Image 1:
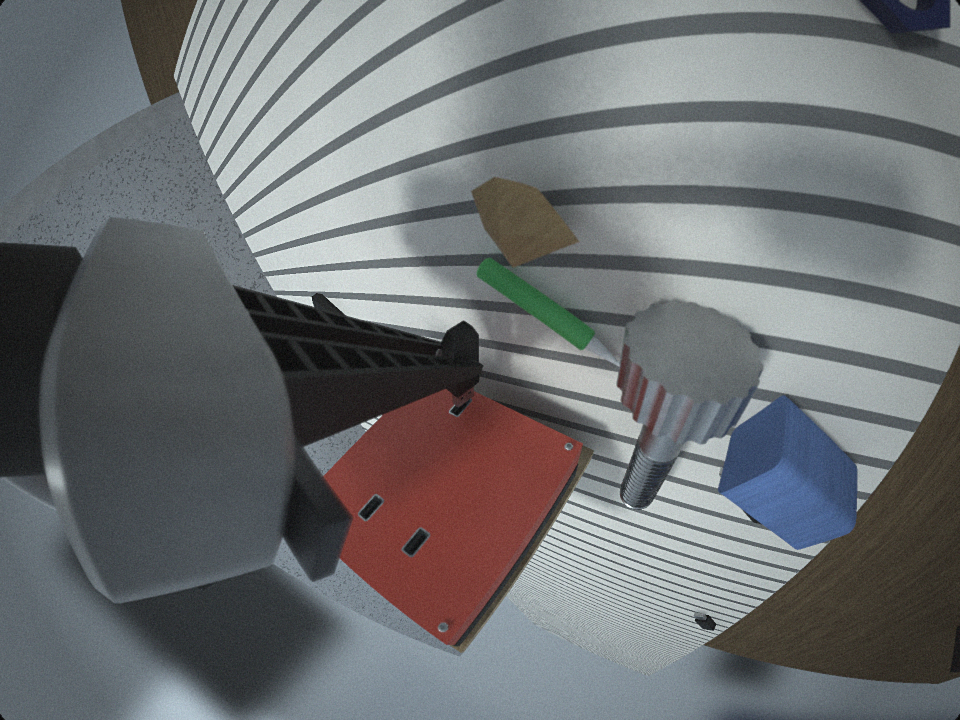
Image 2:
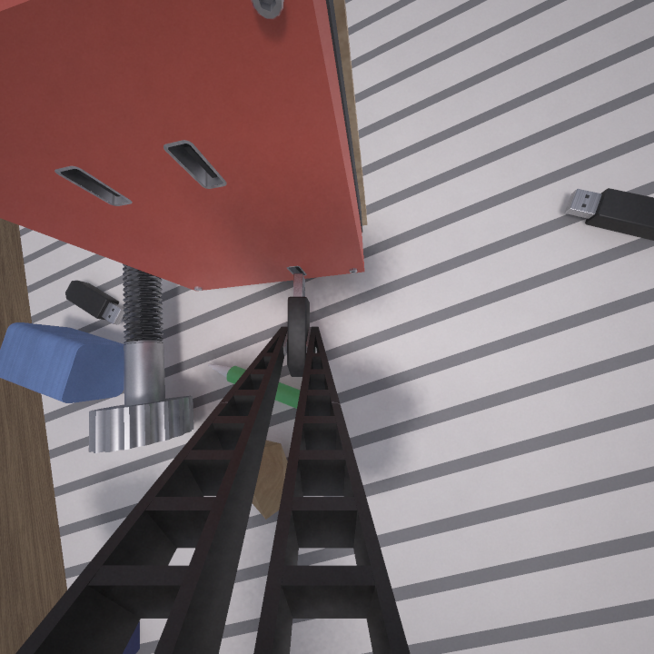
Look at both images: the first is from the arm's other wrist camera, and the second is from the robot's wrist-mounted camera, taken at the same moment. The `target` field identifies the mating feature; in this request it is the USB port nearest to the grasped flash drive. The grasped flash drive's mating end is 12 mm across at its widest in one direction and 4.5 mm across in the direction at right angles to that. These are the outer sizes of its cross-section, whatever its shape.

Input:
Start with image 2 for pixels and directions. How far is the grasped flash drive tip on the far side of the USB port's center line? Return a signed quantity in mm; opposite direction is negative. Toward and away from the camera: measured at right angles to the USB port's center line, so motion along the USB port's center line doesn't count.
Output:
3.0
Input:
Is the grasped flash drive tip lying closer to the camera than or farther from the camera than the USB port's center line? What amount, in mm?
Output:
3.0 mm farther
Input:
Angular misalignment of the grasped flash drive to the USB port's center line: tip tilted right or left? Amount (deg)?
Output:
3° right
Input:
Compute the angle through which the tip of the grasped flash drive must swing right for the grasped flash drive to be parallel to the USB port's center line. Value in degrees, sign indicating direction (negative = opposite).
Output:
-3
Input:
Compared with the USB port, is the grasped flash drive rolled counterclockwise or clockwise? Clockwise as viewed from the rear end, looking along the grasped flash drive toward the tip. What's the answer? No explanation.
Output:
Clockwise
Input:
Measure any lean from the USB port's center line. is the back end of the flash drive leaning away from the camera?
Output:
yes
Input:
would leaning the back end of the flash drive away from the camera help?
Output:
no
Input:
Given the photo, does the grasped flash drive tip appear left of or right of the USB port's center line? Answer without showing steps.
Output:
Right
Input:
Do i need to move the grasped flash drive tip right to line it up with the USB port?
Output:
No
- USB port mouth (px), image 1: (460, 405)
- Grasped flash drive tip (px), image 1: (463, 399)
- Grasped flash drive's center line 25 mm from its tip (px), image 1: (461, 368)
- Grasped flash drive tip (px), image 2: (299, 276)
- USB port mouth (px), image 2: (297, 271)
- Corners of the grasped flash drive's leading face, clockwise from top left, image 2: (293, 273), (302, 273), (305, 279), (296, 279)
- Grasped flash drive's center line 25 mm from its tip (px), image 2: (299, 324)
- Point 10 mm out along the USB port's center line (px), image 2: (297, 290)
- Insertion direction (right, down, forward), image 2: [-0.05, -0.99, 0.13]
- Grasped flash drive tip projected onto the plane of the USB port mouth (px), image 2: (299, 273)
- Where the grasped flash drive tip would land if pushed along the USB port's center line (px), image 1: (463, 401)
